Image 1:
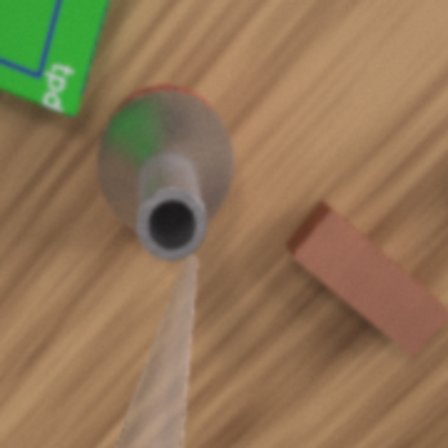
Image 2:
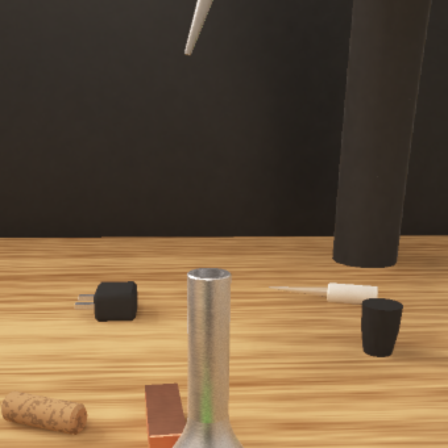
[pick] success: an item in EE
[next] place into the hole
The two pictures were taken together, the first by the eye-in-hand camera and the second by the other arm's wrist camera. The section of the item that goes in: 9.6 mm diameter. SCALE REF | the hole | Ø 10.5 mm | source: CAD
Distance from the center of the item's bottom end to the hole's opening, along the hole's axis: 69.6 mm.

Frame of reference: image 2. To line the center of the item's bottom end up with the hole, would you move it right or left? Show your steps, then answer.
Leading end at [187, 54], hole at [209, 273]
Gap along the axis ≈ 69.6 mm
Pushed straight in, it lands at [189, 277]
Its miss has a component of 20.0 px left
Scale that way ≈ 2.91 px/mm
Offset = 20.0 / 2.91 = 6.9 mm
=> right

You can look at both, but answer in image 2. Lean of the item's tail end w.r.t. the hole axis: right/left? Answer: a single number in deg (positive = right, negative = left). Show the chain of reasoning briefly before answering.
Leading end at [187, 54]
10 mm back along its center line: [198, 20]
If it were straight, that would be at [187, 17]
The difference has a component of 11.2 px right
At about 3.38 px/mm, that's 11.2 / 3.38 = 3.3 mm
Its tail end leans asin(3.3 / 10) = 19° that way, so its leading end points left
=> 19

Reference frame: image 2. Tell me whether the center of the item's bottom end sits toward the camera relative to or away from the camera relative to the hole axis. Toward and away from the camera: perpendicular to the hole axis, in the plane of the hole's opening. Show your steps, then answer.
Leading end at [187, 54], hole at [209, 273]
Gap along the axis ≈ 69.6 mm
Pushed straight in, it lands at [189, 277]
Its miss has a component of 4.0 px toward the camera
Scale that way ≈ 0.78 px/mm
Offset = 4.0 / 0.78 = 5.1 mm
=> toward
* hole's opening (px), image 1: [171, 225]
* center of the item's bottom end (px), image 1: [191, 260]
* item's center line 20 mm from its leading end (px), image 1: [172, 344]
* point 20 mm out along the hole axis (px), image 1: [174, 245]
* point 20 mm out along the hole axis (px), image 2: [209, 215]
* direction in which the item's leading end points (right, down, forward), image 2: [-0.34, 0.92, 0.19]
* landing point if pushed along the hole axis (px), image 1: [177, 183]
